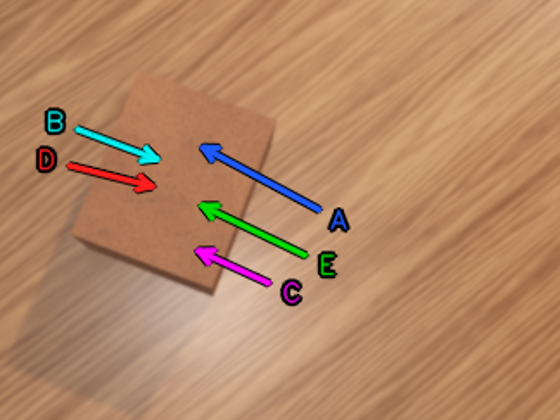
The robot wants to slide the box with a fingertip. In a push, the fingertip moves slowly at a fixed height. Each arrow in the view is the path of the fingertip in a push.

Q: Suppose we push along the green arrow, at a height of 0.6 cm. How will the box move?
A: It slides along with almost no turn.
